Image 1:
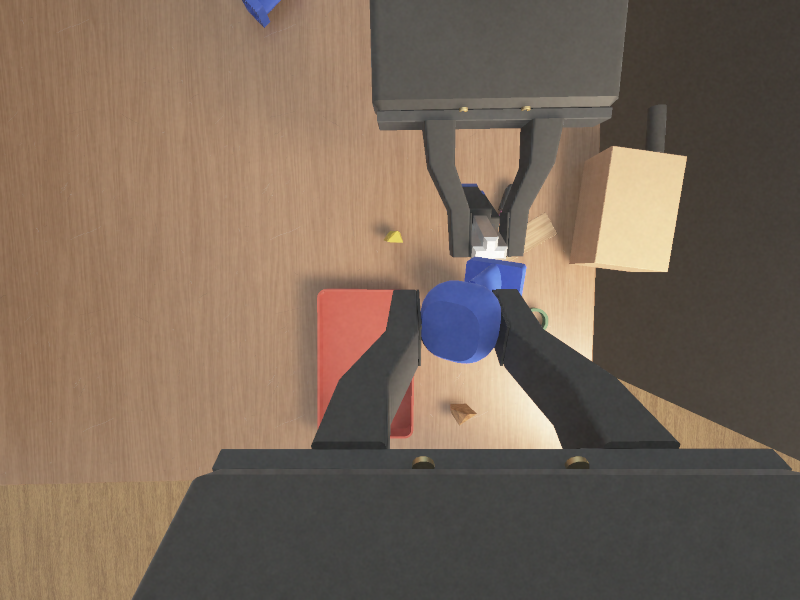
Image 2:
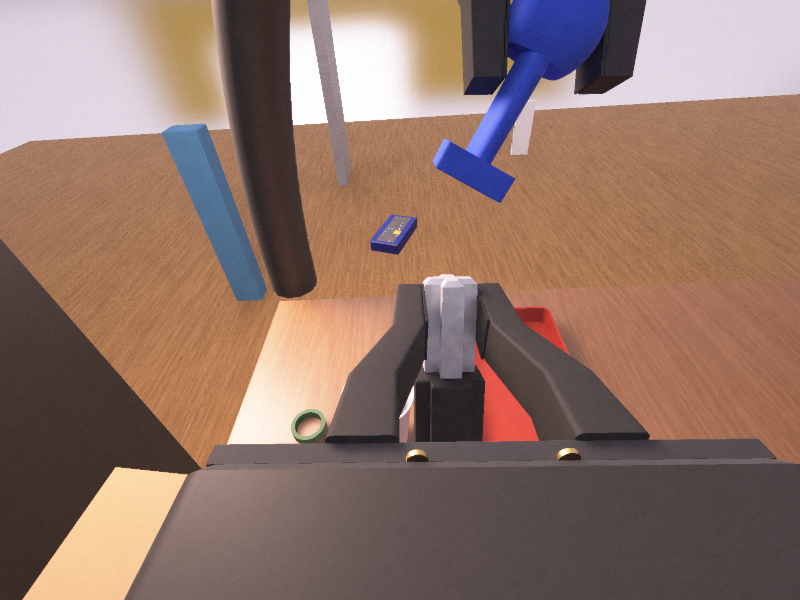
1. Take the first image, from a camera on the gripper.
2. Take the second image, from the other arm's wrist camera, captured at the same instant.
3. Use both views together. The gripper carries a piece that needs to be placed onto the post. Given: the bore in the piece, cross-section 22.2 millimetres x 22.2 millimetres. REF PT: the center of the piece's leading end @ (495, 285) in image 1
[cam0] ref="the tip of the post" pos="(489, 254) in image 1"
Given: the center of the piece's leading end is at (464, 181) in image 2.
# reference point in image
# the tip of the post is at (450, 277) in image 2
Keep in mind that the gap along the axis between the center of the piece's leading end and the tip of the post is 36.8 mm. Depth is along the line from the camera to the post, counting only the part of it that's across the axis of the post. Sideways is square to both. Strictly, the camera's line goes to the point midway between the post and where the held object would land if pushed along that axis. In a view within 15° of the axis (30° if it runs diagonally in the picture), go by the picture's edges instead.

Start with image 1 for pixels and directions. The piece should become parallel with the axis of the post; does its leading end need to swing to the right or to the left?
Left
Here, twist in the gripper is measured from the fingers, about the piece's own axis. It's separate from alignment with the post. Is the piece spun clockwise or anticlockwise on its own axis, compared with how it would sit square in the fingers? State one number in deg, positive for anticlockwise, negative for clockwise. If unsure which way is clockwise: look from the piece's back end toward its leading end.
-3
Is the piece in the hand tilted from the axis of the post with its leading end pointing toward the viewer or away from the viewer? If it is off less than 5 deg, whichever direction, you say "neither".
Away
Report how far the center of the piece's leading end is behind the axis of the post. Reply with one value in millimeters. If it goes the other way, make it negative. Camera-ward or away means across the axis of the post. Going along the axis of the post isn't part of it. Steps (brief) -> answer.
Image 1: leading end at (495, 285), post at (489, 254)
Image 2: leading end at (464, 181), post at (450, 277)
Let g be the gap along the axis, d the offset away from image 1's camera, and s the offset to the right in image 1
s ≈ -4.0 mm
In image 1 it looks 15.3 mm out along the axis: 0.47 g + 0.88 d + 0.02 s = 15.3
In image 2 it looks 36.4 mm out along the axis: 0.99 g + 0.13 d - 0.09 s = 36.4
Solving: g = 36.7 mm, d = -2.1 mm
Answer: -2.1
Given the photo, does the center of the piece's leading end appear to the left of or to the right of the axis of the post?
Left
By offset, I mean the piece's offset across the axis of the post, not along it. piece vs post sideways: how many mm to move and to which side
4.0 mm, right
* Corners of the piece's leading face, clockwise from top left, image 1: (472, 255), (527, 263), (518, 316), (467, 305)
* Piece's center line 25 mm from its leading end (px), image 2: (501, 115)
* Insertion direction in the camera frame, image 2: [0.01, 0.97, 0.22]
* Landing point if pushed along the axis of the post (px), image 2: (461, 277)
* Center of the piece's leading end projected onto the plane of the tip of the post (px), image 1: (482, 254)
